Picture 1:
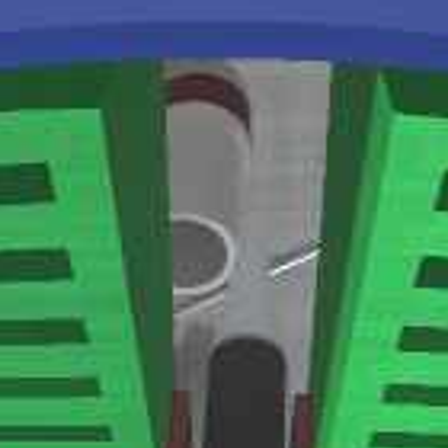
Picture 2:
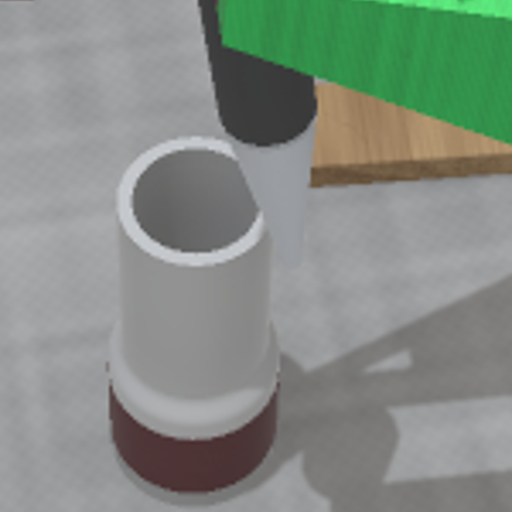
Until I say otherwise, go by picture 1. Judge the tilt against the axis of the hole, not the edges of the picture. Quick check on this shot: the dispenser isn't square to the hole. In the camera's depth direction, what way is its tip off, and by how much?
Toward the camera, 7°
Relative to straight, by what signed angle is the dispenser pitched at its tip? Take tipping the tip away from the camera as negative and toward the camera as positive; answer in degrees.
+7°
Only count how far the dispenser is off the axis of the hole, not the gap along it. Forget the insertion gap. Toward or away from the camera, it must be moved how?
Away from the camera
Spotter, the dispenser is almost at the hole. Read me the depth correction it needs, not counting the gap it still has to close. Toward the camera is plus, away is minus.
-11.4 mm
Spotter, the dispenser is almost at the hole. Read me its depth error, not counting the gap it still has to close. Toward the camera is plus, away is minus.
+11.4 mm
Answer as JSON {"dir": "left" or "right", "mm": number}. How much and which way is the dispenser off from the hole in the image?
{"dir": "right", "mm": 12.0}
